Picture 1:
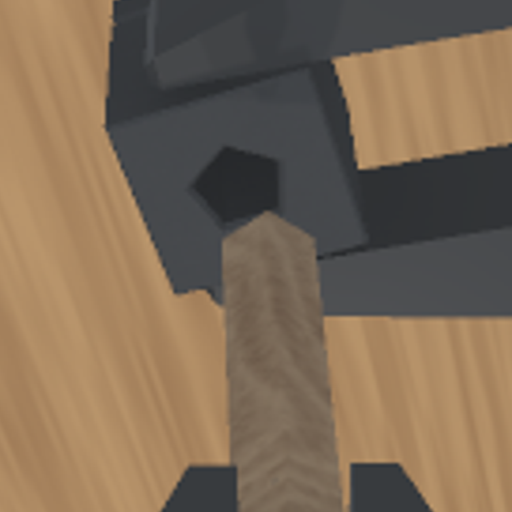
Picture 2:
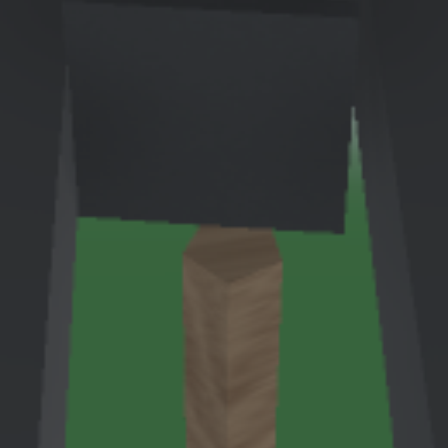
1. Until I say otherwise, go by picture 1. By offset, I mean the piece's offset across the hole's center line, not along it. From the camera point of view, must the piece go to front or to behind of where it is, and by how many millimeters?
To front, 0.8 mm
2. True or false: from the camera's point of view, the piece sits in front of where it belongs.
False
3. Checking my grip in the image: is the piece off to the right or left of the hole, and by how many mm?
Right, 2.5 mm
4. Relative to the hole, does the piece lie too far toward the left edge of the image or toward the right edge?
It lies too far toward the right edge.
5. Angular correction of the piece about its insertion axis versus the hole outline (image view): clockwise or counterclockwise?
counterclockwise
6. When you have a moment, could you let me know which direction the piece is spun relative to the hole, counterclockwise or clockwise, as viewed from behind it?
Clockwise
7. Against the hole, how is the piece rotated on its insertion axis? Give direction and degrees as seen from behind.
Clockwise 17°
